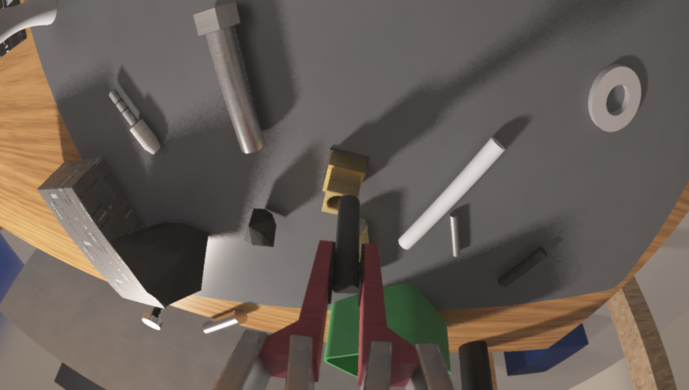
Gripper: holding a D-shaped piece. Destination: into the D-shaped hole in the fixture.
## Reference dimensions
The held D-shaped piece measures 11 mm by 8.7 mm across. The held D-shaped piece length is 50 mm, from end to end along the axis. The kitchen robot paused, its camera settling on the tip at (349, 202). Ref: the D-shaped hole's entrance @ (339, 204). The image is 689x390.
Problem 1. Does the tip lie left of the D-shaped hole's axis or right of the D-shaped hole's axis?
Right

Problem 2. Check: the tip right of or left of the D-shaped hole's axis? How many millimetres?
4.9 mm right

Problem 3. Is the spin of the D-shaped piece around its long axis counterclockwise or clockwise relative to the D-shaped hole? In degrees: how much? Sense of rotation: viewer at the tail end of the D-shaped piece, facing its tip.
10.9° counterclockwise

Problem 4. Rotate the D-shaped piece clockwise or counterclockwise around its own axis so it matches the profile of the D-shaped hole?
Clockwise

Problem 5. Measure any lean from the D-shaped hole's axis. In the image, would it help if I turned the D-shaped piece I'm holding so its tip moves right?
Yes

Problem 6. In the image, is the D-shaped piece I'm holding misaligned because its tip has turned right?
No

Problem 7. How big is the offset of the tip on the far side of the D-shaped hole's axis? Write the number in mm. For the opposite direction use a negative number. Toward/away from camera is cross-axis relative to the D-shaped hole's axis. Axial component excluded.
-3.7

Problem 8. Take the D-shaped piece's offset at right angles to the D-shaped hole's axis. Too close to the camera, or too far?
Too close.

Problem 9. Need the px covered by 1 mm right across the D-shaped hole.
1.9

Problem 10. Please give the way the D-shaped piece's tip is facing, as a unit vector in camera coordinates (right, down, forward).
[0.04, -0.72, 0.69]

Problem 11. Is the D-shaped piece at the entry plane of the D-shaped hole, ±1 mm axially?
Yes

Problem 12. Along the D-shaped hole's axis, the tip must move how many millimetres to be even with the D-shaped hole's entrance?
0.6 mm

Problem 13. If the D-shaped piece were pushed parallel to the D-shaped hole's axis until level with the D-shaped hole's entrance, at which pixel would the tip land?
(349, 201)

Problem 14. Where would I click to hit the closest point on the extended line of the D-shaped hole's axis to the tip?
(339, 205)

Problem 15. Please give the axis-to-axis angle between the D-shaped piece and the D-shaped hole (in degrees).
4.9
